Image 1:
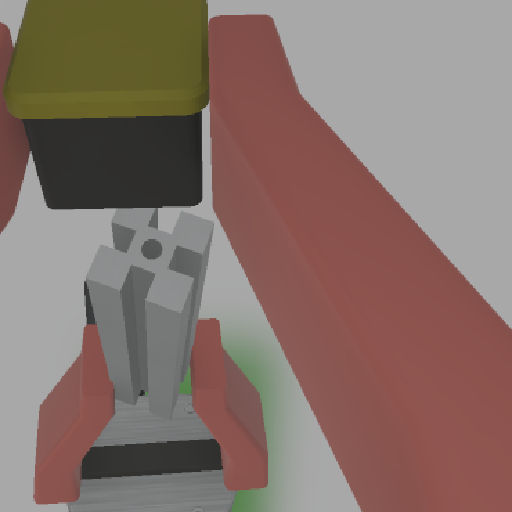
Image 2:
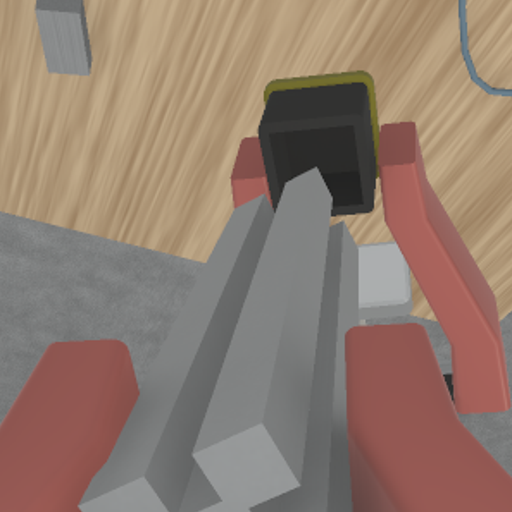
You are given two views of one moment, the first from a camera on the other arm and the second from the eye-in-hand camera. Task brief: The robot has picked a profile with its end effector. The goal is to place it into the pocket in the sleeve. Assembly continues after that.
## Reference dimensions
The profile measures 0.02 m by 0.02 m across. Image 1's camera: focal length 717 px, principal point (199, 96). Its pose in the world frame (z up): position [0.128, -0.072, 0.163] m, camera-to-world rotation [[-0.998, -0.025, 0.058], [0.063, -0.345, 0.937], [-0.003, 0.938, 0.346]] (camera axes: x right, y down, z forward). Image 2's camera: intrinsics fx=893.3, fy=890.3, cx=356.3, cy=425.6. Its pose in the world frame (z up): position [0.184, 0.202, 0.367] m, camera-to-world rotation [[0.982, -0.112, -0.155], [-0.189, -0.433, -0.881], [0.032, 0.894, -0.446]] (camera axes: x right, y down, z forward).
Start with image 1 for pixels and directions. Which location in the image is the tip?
(151, 249)
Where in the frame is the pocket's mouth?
(128, 149)
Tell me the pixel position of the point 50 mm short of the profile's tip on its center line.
(152, 320)
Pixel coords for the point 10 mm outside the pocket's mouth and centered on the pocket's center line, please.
(133, 186)
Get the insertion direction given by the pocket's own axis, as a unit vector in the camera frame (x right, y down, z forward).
[-0.03, -0.73, -0.69]
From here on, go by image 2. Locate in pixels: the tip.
(297, 229)
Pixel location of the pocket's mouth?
(317, 169)
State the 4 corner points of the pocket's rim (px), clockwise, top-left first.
(268, 133), (353, 125), (363, 204), (283, 211)
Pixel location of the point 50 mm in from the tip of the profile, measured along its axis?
(279, 304)
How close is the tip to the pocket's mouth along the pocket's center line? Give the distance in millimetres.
30.1 mm
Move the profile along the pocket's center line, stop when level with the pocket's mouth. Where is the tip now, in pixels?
(309, 169)
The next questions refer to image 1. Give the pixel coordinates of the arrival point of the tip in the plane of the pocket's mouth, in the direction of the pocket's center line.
(138, 148)
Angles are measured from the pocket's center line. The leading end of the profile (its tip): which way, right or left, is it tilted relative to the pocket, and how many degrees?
Right, 2°
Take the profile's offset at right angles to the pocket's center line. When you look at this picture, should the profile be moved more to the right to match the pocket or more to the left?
left
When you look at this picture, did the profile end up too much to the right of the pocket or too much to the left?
right
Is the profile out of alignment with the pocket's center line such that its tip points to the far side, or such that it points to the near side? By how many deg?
near side, 14°
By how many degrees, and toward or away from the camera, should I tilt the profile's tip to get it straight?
14 degrees, away from the camera.
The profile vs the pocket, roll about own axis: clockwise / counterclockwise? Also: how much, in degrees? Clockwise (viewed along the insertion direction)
counterclockwise, 20°
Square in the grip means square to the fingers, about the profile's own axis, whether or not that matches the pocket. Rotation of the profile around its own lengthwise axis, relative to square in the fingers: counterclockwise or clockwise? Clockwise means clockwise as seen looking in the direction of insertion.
counterclockwise
